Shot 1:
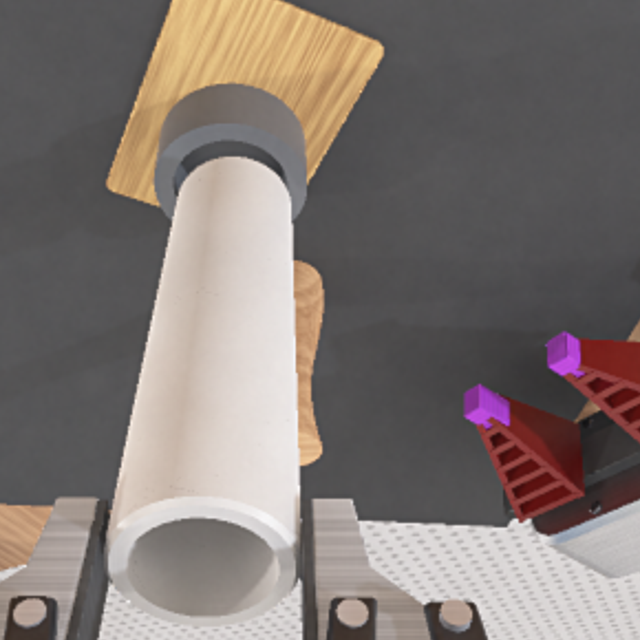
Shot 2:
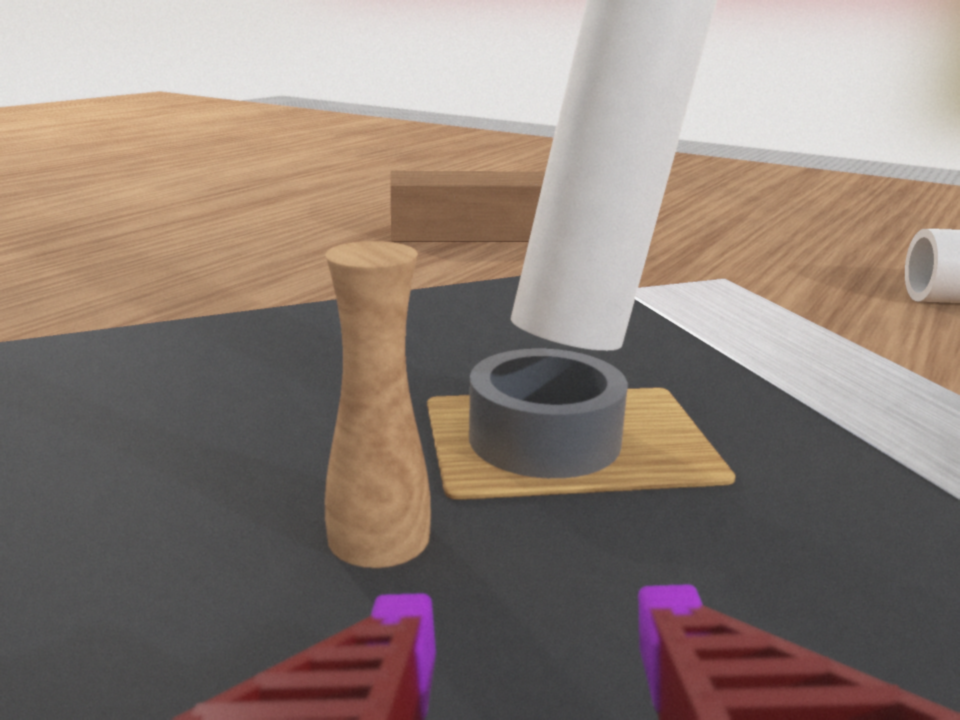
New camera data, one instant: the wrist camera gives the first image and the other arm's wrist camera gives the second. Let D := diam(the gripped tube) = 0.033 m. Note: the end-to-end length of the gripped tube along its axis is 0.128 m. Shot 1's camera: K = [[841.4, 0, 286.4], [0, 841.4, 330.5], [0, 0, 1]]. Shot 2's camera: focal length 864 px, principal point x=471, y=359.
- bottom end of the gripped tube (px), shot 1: x=234, y=209
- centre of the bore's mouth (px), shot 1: x=230, y=187
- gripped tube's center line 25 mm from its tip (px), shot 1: x=230, y=254
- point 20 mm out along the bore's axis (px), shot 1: x=228, y=232
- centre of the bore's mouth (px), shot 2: x=548, y=378
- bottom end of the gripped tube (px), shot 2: x=566, y=331
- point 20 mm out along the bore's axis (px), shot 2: x=552, y=315
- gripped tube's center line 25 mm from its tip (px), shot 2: x=587, y=247
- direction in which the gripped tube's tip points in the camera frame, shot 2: [-0.21, 0.94, 0.27]
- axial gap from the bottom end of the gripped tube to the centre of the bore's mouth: 15.0 mm
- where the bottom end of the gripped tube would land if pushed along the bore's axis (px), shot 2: x=562, y=378
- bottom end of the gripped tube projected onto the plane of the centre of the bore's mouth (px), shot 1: x=235, y=177
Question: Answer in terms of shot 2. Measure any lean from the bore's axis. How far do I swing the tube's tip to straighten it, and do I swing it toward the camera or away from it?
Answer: 8°, away from the camera
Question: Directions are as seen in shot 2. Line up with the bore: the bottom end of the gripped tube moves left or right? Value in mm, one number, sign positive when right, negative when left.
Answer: -4.3
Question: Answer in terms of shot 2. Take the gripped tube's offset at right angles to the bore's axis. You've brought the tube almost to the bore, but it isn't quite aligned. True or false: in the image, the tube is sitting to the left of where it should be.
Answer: False
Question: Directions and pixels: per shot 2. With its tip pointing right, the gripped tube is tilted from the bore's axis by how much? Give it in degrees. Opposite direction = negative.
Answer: -10
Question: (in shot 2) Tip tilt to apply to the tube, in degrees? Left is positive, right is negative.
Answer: -10°
